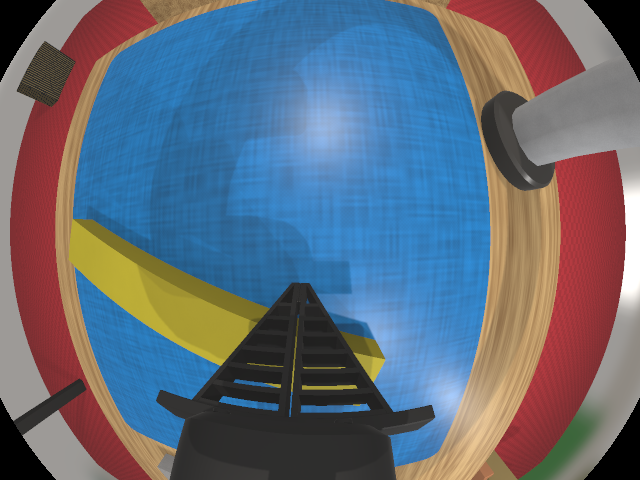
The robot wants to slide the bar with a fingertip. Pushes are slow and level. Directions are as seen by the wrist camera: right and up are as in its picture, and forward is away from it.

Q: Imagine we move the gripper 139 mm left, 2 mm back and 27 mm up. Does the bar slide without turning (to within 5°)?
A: Yes.
